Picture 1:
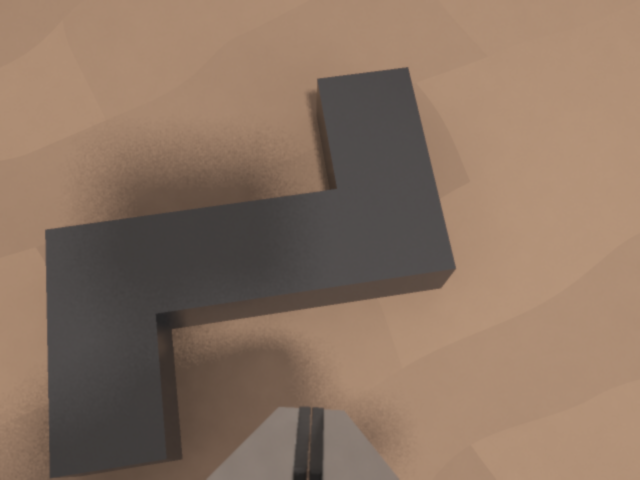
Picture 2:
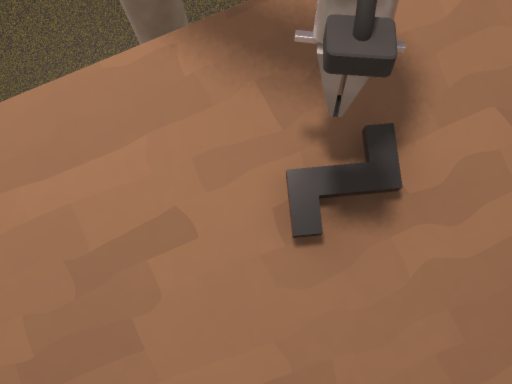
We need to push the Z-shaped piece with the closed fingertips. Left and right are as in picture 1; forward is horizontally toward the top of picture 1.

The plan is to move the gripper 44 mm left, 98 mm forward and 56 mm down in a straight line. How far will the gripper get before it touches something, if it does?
All the way
